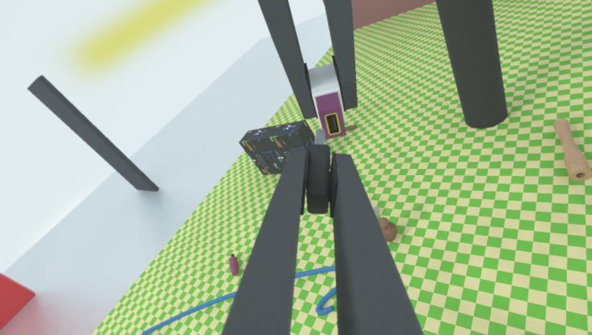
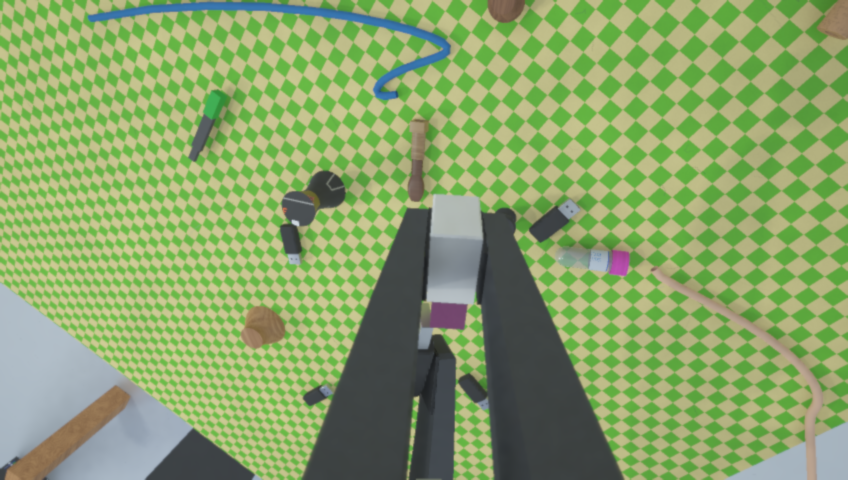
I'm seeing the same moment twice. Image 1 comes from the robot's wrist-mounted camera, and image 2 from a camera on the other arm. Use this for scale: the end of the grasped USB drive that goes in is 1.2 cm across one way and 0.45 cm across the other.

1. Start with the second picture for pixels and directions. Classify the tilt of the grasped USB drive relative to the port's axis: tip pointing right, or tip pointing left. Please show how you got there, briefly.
Tip at [425, 314]
10 mm back along its center line: [420, 333]
If it were straight, that would be at [424, 333]
The difference has a component of 3.7 px left
At about 2.7 px/mm, that's 3.7 / 2.7 = 1.4 mm
Its rear end leans asin(1.4 / 10) = 8° that way, so its tip points right
Answer: Right
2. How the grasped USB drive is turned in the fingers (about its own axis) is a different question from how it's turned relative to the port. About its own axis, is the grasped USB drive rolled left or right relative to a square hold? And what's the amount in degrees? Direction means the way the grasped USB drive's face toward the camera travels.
5 degrees left
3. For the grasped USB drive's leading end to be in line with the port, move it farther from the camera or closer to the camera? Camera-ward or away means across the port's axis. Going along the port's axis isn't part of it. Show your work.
The second picture: tip at [425, 314], port at [447, 308]
The first picture: tip at [320, 137], port at [332, 124]
Let g be the gap along the axis, d the offset away from the second picture's camera, and s the offset to the right in the second picture
s ≈ -7.6 mm
In the second picture it looks 3.1 mm out along the axis: 0.7 g - 0.71 d - 0.02 s = 3.1
In the first picture it looks 5.3 mm out along the axis: 0.65 g + 0.76 d - 0.03 s = 5.3
Solving: g = 5.9 mm, d = 1.6 mm
Answer: Closer
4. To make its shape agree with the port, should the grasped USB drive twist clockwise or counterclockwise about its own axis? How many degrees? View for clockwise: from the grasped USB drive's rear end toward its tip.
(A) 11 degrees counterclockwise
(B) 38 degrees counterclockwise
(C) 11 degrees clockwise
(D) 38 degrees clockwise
A
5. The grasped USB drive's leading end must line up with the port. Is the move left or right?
Right
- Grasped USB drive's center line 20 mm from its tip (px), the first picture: [319, 167]
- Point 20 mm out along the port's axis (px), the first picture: [338, 151]
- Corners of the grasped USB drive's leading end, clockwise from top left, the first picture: [315, 128], [324, 129], [324, 146], [316, 146]
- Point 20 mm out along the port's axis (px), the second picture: [443, 345]
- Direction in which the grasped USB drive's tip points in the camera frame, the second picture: [0.17, -0.78, -0.60]
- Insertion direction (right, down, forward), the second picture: [0.04, -0.79, -0.61]
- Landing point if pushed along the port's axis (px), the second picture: [426, 302]
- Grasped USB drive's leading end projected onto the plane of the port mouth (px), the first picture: [319, 130]
